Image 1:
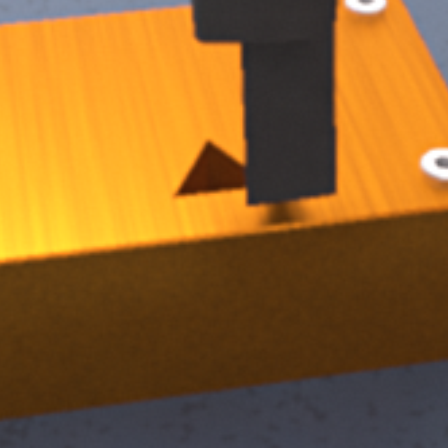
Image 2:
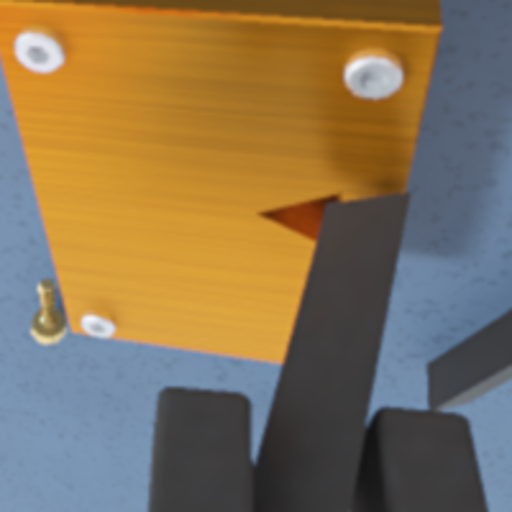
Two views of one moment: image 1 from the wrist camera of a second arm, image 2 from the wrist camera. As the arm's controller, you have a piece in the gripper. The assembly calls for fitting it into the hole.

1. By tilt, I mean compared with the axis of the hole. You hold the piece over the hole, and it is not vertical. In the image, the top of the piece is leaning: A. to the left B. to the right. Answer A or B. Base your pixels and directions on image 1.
A
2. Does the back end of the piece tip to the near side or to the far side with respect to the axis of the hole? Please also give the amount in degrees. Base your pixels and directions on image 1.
far side, 9°
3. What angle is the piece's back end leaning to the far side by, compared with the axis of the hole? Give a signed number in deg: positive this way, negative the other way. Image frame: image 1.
9
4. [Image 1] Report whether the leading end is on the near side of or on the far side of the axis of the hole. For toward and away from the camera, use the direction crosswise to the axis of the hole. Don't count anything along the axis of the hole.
near side
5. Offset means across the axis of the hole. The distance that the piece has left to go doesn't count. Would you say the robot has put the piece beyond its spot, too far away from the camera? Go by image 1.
No
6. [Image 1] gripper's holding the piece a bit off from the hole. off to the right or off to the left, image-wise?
to the right
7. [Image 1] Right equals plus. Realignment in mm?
-7.4 mm
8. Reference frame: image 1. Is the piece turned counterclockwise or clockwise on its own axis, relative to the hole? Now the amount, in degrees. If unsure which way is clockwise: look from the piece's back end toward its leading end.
counterclockwise, 1°
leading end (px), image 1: (286, 190)
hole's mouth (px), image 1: (217, 173)
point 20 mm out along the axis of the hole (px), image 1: (216, 23)
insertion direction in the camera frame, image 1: [0.01, 0.86, 0.51]
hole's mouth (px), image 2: (310, 219)
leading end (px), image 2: (379, 211)
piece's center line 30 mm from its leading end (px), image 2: (321, 472)
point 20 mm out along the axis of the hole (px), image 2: (298, 373)
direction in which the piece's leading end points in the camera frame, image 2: [0.36, -0.67, 0.64]
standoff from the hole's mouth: 2.5 mm
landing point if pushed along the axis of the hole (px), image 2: (379, 193)
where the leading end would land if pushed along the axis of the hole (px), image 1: (285, 209)
